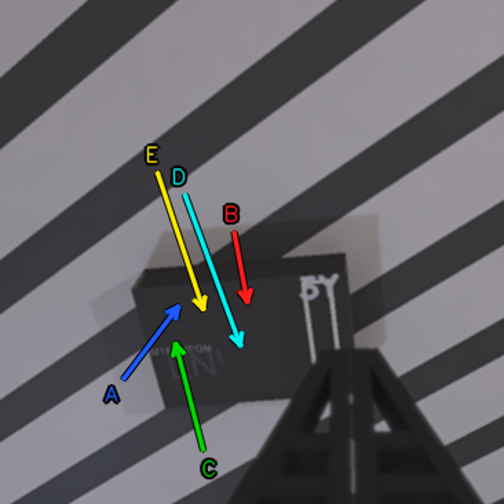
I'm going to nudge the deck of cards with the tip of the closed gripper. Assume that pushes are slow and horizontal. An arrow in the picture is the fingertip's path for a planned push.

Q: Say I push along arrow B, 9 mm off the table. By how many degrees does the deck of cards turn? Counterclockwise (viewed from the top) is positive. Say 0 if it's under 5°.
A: 0

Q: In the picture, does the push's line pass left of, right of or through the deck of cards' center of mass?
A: Through it

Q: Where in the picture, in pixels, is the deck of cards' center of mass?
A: (253, 332)

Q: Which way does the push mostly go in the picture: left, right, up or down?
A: down
